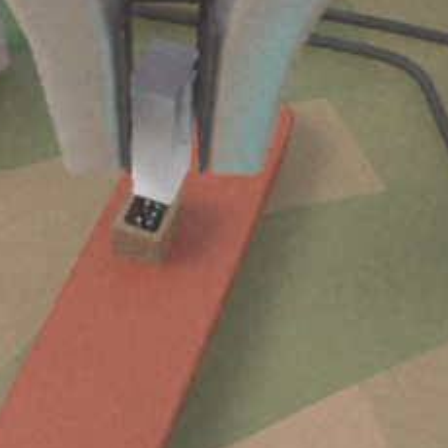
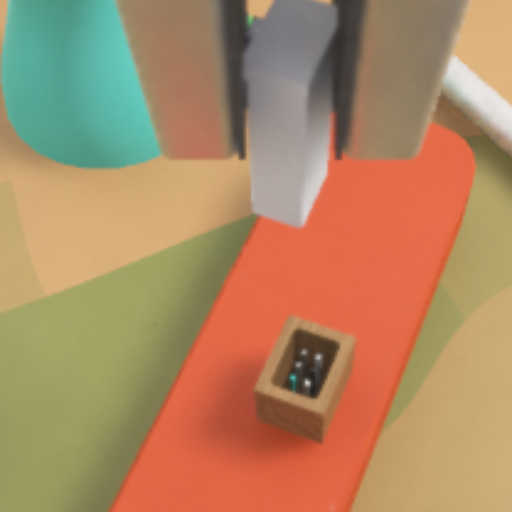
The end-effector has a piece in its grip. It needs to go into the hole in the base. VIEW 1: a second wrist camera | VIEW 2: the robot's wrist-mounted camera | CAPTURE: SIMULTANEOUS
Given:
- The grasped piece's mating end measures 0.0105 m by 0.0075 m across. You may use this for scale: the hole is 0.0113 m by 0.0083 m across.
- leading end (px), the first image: (162, 179)
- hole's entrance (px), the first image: (148, 208)
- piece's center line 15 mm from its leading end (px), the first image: (162, 124)
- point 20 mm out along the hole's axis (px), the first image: (149, 154)
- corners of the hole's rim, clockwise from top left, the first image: (141, 184), (174, 196), (155, 234), (121, 222)
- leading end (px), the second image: (289, 192)
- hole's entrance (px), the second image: (305, 363)
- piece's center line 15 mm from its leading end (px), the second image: (291, 118)
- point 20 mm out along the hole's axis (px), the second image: (306, 298)
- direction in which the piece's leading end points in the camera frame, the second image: [0.00, 0.40, 0.92]
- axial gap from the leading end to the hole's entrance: 28.1 mm
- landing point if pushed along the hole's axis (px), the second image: (291, 298)
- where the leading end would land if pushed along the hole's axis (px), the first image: (158, 255)
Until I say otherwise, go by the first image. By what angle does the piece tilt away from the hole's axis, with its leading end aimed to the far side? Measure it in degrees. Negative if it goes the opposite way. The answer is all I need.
-2
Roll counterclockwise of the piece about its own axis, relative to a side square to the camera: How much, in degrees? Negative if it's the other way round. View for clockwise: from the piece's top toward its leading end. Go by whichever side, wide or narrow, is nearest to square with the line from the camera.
-21
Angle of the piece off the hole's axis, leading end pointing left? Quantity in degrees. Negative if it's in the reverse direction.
-1
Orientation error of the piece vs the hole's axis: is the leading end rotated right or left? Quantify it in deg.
1° right
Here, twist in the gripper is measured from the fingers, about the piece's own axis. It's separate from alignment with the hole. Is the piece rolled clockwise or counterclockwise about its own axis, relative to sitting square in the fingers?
clockwise
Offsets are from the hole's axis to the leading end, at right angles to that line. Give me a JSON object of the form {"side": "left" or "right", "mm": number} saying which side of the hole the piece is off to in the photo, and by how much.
{"side": "right", "mm": 2.6}
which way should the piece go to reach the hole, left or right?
left
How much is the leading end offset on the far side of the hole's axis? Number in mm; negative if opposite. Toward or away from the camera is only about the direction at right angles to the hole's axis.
-12.1
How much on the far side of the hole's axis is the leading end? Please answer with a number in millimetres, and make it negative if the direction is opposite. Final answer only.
-12.1
